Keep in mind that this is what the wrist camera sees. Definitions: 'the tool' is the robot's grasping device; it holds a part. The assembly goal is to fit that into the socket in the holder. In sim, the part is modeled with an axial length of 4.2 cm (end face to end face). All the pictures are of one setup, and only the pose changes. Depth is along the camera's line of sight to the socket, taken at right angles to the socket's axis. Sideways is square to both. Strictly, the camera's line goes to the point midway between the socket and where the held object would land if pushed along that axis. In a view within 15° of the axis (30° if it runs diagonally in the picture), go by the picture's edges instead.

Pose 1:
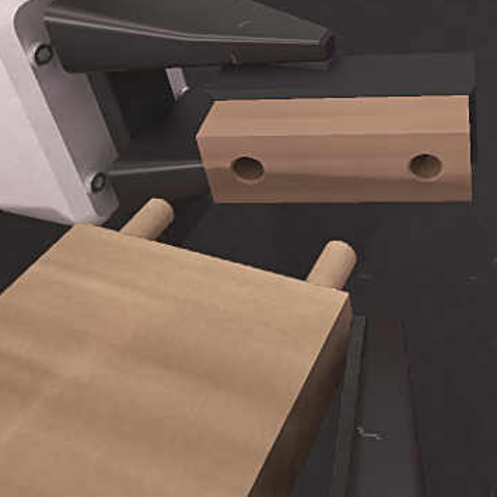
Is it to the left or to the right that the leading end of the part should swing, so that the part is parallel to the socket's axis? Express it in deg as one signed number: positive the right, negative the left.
-16
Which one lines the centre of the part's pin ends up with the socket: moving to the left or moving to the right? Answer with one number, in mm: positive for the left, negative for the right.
-11.2
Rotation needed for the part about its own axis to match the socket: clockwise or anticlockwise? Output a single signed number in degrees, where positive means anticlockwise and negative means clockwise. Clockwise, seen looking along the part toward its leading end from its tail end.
-1
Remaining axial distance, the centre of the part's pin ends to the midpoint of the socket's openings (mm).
16.5 mm

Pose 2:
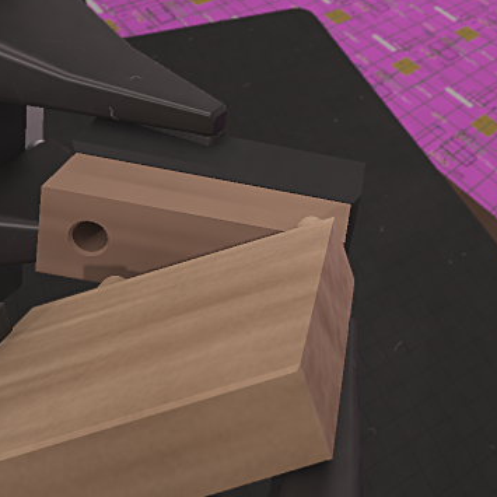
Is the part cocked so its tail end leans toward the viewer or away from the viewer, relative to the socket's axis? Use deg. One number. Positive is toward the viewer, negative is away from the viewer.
10
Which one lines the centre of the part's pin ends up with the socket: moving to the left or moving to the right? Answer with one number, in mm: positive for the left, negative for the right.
3.8
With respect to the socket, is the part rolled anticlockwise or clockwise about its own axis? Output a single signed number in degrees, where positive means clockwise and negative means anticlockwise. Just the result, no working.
-29
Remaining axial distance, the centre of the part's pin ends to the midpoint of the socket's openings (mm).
1.7 mm
